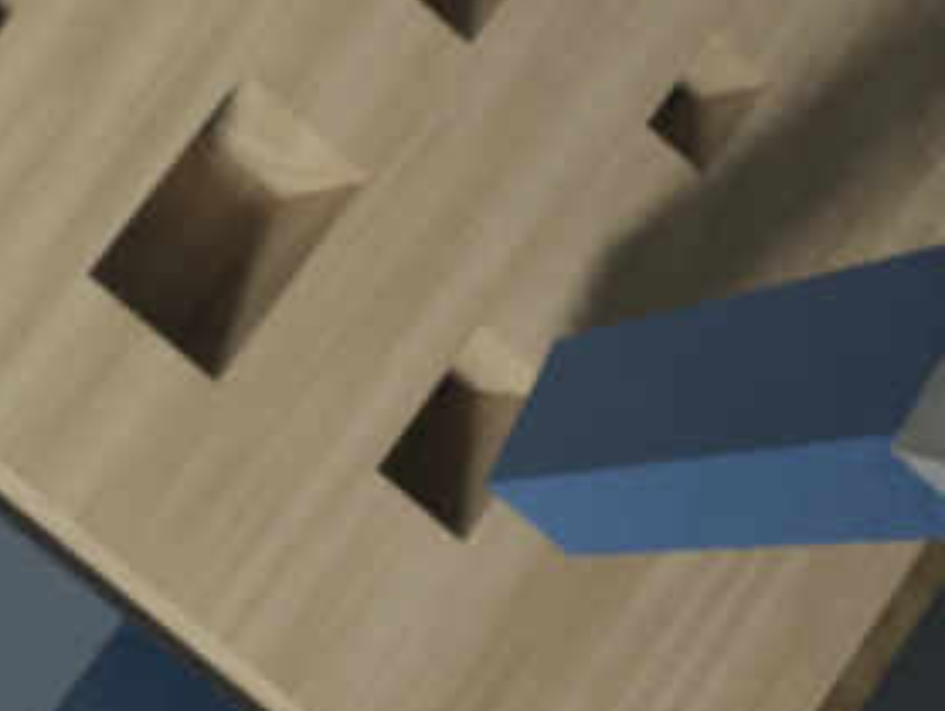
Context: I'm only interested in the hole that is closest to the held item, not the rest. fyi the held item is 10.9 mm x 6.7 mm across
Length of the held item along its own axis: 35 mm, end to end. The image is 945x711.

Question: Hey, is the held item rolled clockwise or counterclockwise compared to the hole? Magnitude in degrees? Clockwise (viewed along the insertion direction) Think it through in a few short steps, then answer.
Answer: Across its leading end, its midline runs from (522, 513) to (583, 383)
Matched to the hole, that would run from (522, 513) to (583, 383)
So it's rolled about 0°
Answer: 0°
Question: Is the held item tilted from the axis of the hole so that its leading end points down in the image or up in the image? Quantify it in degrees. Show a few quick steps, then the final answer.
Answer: Leading end at (553, 446)
20 mm back along its center line: (903, 394)
If it were straight, that would be at (865, 492)
The difference has a component of 103.6 px up in the image
At about 22.56 px/mm, that's 103.6 / 22.56 = 4.6 mm
Its back end leans asin(4.6 / 20) = 13° that way, so its leading end points down in the image
Answer: down, 13°
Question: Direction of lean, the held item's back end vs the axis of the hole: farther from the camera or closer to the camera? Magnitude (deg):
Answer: farther, 6°
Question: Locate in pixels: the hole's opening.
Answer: (471, 433)
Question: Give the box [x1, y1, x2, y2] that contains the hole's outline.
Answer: [374, 324, 565, 543]
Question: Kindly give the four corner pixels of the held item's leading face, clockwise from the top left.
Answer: (550, 355), (616, 411), (557, 542), (487, 483)
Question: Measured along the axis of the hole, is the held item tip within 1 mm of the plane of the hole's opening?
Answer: no
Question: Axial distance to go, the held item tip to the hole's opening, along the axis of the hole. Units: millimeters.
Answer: 7.9 mm
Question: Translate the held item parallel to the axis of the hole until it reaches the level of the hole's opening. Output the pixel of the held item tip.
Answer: (471, 434)
